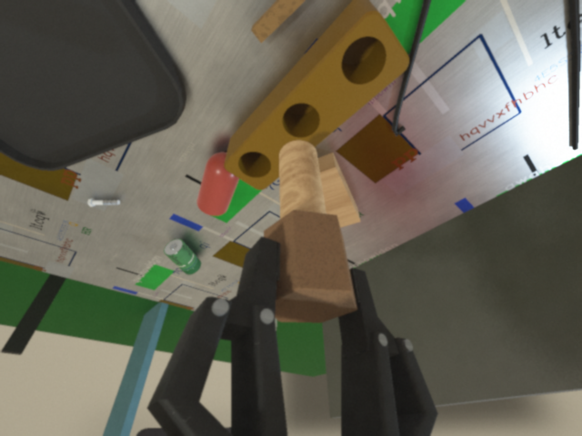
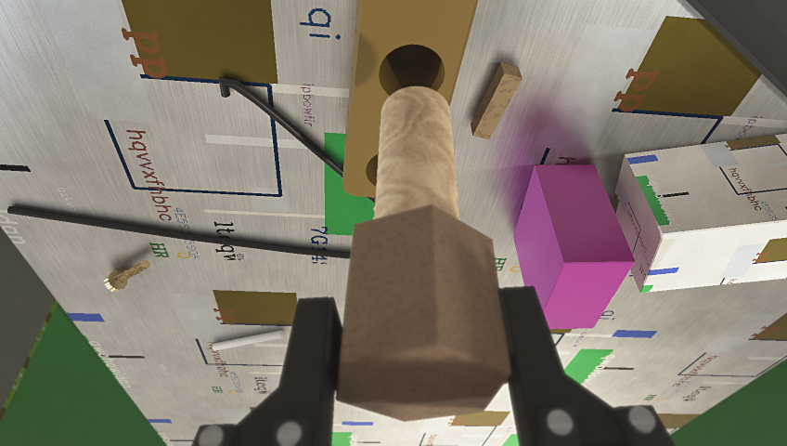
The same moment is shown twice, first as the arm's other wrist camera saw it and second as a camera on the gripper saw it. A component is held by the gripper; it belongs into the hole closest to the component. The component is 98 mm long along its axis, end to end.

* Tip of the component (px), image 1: (298, 156)
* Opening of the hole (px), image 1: (301, 121)
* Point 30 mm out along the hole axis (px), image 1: (302, 146)
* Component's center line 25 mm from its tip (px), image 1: (300, 184)
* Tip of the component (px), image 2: (415, 116)
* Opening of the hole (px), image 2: (411, 74)
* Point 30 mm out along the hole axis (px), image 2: (415, 121)
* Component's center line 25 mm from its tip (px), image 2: (416, 164)
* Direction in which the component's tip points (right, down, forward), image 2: [0.02, -0.75, 0.66]
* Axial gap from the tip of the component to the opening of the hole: 34.2 mm
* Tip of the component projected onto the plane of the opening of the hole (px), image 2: (411, 62)
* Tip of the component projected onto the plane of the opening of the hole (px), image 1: (296, 127)
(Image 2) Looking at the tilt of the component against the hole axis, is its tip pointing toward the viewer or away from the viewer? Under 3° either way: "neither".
neither
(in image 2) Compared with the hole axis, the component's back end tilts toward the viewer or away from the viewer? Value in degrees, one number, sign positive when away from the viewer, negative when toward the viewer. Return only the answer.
-1
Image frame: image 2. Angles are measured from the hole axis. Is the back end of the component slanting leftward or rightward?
It slants leftward.
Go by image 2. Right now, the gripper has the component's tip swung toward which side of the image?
Right
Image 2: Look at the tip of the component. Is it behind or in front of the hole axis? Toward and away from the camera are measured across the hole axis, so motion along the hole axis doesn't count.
In front
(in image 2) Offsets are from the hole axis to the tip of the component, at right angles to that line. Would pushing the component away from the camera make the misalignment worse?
No
